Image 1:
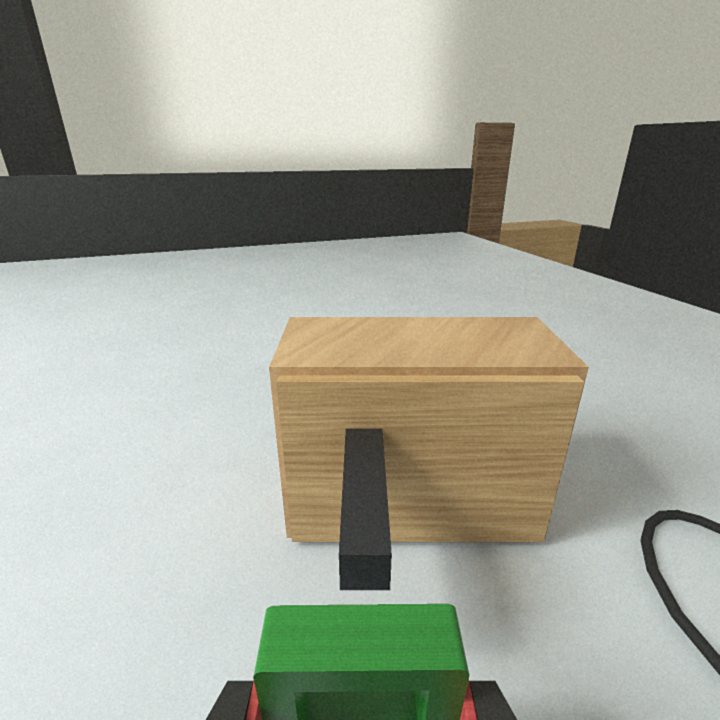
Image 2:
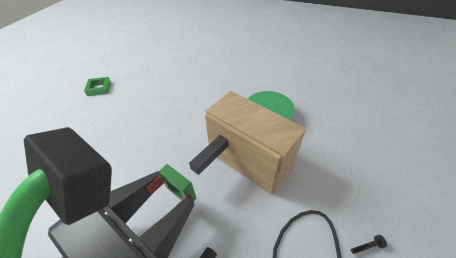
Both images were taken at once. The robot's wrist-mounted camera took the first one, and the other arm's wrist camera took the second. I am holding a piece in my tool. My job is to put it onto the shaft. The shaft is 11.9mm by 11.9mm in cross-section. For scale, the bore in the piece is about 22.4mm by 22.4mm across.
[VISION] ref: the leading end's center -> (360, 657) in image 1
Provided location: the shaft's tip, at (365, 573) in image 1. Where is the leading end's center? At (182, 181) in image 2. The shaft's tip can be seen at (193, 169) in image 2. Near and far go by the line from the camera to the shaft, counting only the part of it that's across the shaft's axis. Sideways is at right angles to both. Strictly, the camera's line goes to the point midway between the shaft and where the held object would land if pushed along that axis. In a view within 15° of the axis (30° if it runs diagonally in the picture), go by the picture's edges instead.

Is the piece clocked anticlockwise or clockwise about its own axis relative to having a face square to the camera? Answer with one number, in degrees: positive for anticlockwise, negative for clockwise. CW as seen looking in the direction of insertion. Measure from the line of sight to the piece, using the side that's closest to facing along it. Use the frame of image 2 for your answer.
+28.5

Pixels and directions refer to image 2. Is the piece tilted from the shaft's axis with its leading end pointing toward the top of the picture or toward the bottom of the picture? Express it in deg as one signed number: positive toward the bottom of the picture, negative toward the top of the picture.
-1.5

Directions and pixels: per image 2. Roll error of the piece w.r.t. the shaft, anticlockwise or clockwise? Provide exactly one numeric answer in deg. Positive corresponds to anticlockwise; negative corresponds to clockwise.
0.0

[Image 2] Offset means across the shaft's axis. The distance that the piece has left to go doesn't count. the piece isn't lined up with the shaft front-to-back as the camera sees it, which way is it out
back, away from the camera

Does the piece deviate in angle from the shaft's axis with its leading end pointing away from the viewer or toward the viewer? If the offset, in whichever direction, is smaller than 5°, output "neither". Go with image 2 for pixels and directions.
neither

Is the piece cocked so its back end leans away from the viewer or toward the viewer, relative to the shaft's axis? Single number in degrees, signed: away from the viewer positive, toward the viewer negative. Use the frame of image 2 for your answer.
+1.4

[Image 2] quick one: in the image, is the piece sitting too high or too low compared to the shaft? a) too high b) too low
b

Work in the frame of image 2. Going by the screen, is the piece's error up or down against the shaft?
The error is down on the screen.
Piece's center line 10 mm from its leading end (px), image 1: (361, 717)
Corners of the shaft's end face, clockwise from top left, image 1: (338, 555), (391, 555), (390, 590), (339, 590)
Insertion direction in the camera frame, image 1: [0.00, -0.44, 0.90]
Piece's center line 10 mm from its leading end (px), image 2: (174, 188)
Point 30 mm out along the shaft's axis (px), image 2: (171, 189)
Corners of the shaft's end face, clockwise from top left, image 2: (188, 162), (197, 168), (198, 175), (190, 169)
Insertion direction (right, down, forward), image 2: [0.63, -0.58, 0.52]
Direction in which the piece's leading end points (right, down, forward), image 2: [0.62, -0.61, 0.50]
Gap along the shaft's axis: 16.2 mm
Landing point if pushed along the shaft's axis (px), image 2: (193, 170)
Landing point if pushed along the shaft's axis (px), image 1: (361, 584)
